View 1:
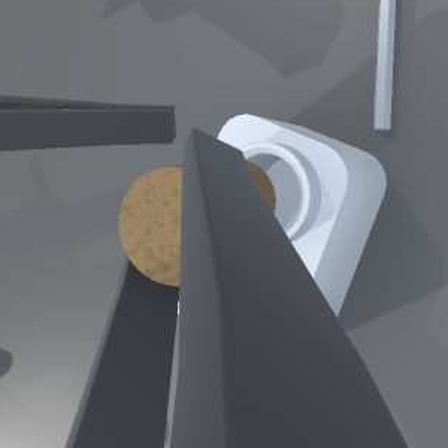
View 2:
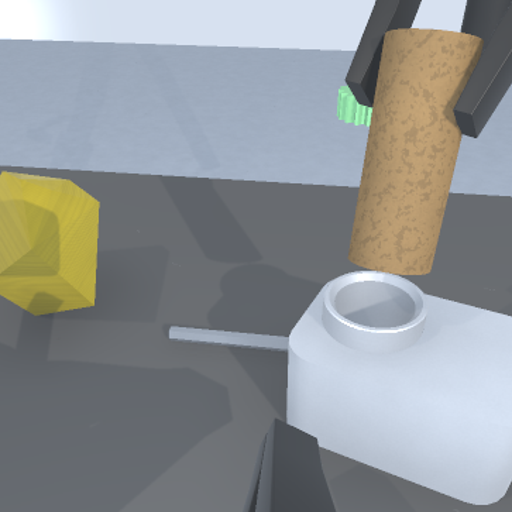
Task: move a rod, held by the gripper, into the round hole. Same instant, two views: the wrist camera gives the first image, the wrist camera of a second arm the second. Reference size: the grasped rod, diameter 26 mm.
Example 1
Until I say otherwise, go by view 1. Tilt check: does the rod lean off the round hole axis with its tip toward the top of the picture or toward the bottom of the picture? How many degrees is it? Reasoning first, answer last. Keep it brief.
Tip at (235, 199)
50 mm back along its center line: (188, 218)
If it were straight, that would be at (132, 198)
The difference has a component of 18.7 px toward the bottom of the picture
At about 4.12 px/mm, that's 18.7 / 4.12 = 4.5 mm
Its back end leans asin(4.5 / 50) = 5° that way, so its tip points toward the top of the picture
Answer: Up, 5°

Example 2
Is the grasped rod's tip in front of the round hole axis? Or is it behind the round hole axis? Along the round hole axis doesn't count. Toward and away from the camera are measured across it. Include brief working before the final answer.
View 1: tip at (235, 199), round hole at (261, 192)
View 2: tip at (388, 263), round hole at (375, 298)
Let g be the gap along the axis, d the offset away from view 1's camera, and s the offset downward in view 1
s ≈ 2.1 mm
In view 1 it looks 8.2 mm out along the axis: 0.48 g + 0.88 d - 0.01 s = 8.2
In view 2 it looks 11.6 mm out along the axis: 0.82 g - 0.57 d + 0.11 s = 11.6
Solving: g = 14.8 mm, d = 1.3 mm
Answer: Behind

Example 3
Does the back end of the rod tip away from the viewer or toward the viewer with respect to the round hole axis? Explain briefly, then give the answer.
If it were straight, the rod would be seen about 31° from end-on
It's seen about 14° from end-on
Its back end leans 31 - 14 = 17° toward the viewer, so its tip points away from the viewer
Answer: Toward

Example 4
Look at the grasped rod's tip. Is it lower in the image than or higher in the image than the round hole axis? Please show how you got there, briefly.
Tip at (235, 199), round hole at (261, 192)
Gap along the axis ≈ 14.7 mm
Pushed straight in, it lands at (257, 199)
Its miss has a component of 6.3 px toward the bottom of the picture
Scale that way ≈ 3.0 px/mm
Offset = 6.3 / 3.0 = 2.1 mm
Answer: Lower
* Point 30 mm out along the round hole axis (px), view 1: (212, 191)
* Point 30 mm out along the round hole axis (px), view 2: (388, 217)
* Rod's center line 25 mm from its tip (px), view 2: (405, 181)
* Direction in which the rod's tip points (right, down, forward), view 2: [-0.11, 0.92, 0.39]
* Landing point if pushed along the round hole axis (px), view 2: (382, 301)
